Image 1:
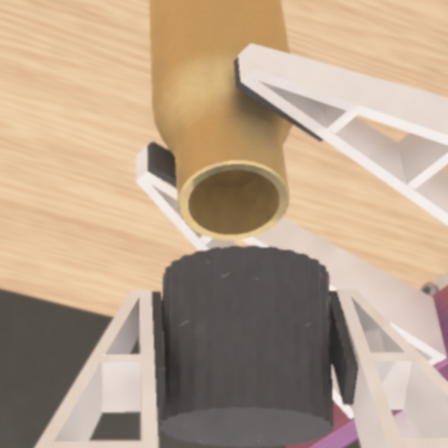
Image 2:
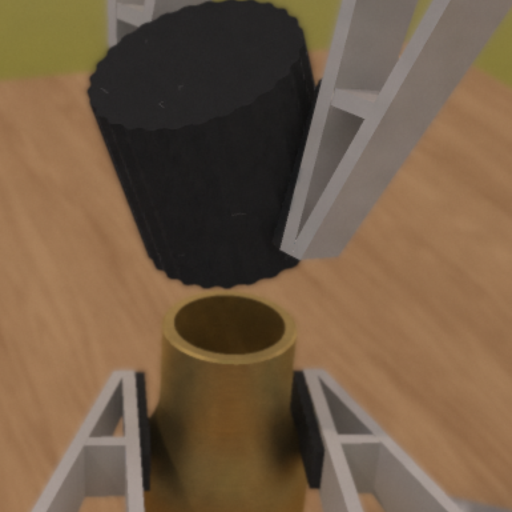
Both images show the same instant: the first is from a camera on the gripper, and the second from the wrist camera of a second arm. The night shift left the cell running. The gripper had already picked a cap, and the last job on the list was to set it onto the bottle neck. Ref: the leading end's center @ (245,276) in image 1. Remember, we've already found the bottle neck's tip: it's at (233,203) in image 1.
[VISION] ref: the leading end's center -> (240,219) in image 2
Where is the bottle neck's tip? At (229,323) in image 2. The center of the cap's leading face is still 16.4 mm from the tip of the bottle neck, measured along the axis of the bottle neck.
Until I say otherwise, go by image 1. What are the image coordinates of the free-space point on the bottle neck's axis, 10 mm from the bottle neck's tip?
(238,247)
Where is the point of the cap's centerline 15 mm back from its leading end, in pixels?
(245,368)
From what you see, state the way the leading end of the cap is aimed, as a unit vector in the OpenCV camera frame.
[0.02, -0.93, 0.36]
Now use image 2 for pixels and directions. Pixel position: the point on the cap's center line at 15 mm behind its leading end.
(212,125)
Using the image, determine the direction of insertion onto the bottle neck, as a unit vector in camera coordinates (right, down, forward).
[-0.01, 0.84, 0.54]
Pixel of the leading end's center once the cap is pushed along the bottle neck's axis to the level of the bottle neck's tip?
(233,326)
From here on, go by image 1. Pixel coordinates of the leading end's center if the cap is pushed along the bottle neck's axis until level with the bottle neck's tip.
(238,203)
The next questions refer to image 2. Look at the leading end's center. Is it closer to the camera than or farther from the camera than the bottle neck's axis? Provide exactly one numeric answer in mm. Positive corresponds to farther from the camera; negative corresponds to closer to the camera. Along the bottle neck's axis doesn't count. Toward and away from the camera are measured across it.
-0.5
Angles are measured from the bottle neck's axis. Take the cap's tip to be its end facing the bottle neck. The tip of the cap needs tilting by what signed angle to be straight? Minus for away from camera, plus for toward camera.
+13.3°
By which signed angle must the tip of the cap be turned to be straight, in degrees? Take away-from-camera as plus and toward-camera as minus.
-13.3°
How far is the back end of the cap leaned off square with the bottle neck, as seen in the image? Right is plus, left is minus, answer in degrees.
-16.2°
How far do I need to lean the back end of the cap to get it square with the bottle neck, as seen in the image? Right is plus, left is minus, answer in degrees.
16.2°
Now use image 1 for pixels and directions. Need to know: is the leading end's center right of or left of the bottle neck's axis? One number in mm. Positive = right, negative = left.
0.7
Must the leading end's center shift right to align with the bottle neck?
No
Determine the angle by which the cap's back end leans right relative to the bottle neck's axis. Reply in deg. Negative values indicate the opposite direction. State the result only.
-5.2
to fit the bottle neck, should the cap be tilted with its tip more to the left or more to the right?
left
